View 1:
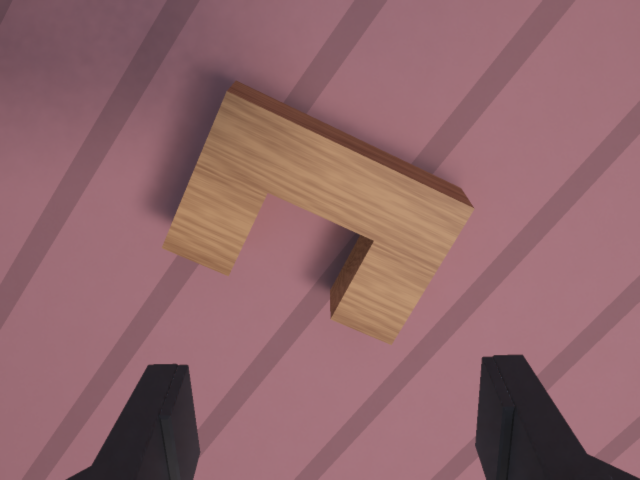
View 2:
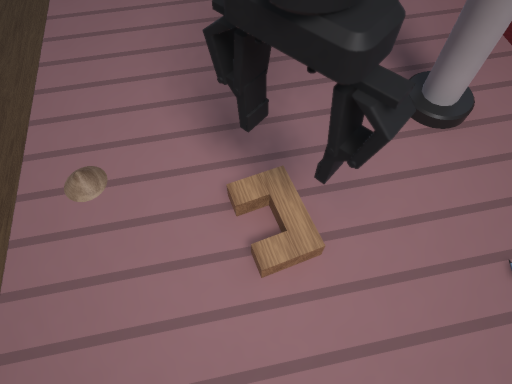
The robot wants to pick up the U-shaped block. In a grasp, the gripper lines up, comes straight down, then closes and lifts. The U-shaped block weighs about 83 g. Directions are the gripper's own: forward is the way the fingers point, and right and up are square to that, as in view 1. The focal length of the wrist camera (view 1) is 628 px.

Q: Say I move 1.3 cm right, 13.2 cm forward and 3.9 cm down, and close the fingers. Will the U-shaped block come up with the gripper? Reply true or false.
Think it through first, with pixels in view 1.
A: Open fingertips: (290, 289) and (432, 285)
Their height above the table: 1.2 cm
Way in: clear.
The fingers overlap it by 1.4 cm from their tips.
Width at the pads: 4.2 cm
Once gripped, the pads press on it head-on.
Weight: about 83 g
Center of mass: (321, 206), 4.5 cm horizontally from the middle of where it's gripped
The pads can hold that.
Answer: true
